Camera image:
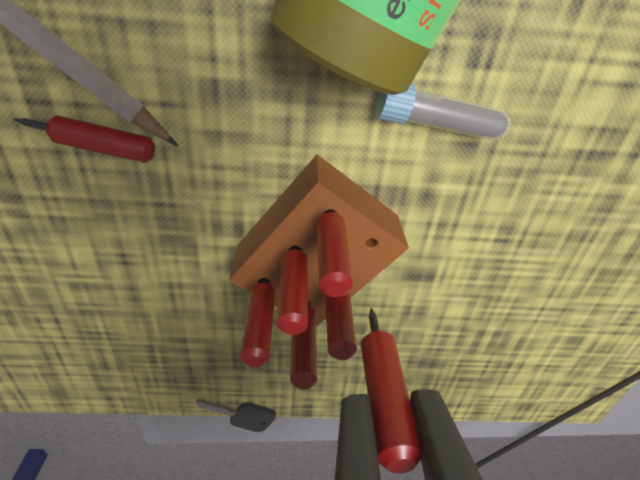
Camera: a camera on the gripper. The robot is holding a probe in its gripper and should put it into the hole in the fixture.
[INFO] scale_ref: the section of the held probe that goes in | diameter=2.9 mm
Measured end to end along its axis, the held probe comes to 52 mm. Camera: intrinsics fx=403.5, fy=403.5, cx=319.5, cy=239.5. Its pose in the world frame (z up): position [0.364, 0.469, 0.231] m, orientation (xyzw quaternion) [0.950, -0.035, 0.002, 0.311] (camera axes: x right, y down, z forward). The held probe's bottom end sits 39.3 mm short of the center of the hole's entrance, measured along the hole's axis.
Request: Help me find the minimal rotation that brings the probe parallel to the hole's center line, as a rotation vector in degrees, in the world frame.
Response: [2, 0, 0]
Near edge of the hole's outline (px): x=370, y=239
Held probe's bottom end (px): x=371, y=307
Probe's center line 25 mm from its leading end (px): x=383, y=370

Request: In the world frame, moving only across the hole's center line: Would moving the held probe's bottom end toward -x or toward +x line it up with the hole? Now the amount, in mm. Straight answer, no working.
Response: 5.2 mm +x

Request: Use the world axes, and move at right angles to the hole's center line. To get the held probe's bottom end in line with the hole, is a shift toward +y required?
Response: No
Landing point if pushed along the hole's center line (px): x=358, y=238

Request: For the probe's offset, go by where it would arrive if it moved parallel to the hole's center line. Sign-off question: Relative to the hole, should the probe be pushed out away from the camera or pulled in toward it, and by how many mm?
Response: Out away from the camera, 4.0 mm

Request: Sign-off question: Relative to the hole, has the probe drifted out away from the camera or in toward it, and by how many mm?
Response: In toward the camera, 4.0 mm
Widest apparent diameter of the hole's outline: 12 px
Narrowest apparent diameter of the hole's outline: 9 px

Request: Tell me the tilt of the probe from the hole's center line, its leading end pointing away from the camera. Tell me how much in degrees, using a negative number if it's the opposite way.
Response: +1
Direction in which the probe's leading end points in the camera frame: [-0.03, -0.57, 0.82]
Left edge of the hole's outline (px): x=365, y=245
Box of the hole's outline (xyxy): [365, 239, 377, 248]

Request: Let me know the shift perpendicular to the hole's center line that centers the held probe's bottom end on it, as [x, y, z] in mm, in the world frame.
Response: [5.2, -3.2, 0.0]
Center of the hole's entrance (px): x=371, y=244
